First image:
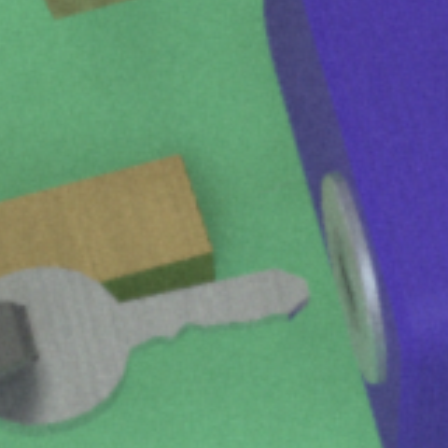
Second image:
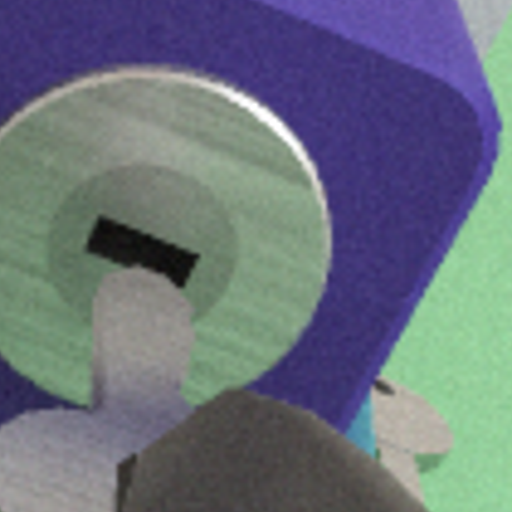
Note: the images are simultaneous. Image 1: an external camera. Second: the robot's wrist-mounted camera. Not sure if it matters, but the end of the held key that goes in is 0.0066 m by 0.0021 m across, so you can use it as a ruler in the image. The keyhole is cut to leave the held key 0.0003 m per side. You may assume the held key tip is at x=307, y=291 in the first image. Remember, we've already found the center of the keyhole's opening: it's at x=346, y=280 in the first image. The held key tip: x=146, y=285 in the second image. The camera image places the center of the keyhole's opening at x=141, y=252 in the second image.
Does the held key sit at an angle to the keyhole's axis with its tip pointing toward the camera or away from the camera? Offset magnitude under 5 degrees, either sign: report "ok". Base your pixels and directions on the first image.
ok
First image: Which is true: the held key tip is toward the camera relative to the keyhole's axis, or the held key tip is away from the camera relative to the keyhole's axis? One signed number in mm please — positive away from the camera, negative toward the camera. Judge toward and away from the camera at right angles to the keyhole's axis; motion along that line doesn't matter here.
0
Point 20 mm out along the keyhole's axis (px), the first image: x=179, y=318
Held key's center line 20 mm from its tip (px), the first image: x=140, y=329
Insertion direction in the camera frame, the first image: [0.97, -0.23, 0.09]
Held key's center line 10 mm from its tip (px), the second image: x=148, y=358
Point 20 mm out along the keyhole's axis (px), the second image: x=146, y=397
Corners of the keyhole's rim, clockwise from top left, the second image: x=99, y=214, x=200, y=255, x=183, y=290, x=82, y=250
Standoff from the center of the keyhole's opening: 5 mm
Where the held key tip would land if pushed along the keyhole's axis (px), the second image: x=145, y=254
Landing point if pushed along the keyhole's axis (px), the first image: x=347, y=282
